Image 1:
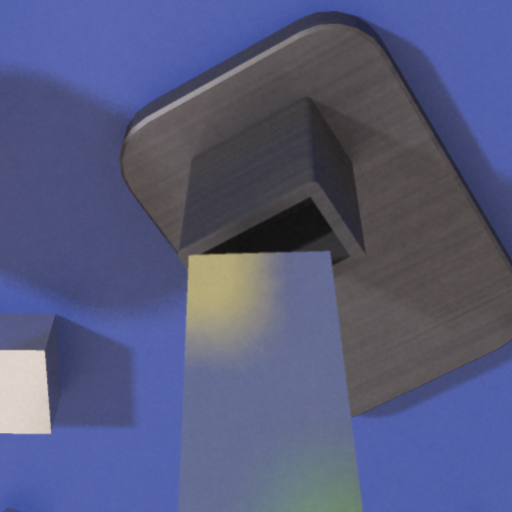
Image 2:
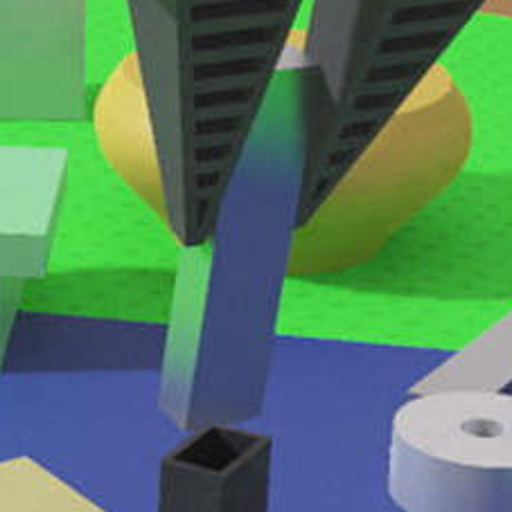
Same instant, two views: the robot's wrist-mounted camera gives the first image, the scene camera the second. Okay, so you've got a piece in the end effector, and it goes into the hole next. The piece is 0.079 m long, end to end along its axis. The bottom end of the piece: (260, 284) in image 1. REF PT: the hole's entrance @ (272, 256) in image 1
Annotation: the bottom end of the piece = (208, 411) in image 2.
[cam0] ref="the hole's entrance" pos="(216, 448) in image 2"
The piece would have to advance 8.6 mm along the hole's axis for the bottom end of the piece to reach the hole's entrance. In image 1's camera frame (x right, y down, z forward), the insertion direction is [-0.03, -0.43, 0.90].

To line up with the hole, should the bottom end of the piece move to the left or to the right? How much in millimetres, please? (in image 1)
1.7 mm right
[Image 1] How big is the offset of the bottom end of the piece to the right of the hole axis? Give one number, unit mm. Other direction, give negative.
-1.7
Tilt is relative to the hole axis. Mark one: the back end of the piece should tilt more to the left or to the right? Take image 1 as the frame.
left
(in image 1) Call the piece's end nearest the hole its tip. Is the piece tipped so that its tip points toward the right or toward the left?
Its tip points toward the left.
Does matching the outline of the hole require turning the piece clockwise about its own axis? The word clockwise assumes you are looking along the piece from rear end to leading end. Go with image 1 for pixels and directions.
No
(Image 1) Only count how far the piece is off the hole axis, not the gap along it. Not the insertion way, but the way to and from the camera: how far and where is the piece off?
0.9 mm too close to the camera
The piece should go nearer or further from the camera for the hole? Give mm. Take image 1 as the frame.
Further, 0.9 mm.
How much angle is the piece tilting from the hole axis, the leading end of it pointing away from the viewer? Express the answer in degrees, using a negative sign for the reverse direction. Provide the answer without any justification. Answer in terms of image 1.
-7
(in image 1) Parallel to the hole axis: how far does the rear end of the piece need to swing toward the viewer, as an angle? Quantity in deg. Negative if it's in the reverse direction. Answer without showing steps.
7
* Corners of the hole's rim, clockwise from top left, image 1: (194, 257), (310, 196), (350, 256), (236, 314)
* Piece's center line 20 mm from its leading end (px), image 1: (264, 395)
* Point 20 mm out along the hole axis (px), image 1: (273, 341)
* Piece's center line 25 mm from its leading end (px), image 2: (225, 306)
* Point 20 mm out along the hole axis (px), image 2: (220, 361)
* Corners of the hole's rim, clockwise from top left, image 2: (171, 459), (213, 426), (261, 438), (220, 472)
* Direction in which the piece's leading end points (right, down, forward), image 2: [-0.12, 0.86, 0.50]
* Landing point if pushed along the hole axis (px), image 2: (207, 448)
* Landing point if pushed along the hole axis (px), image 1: (260, 251)
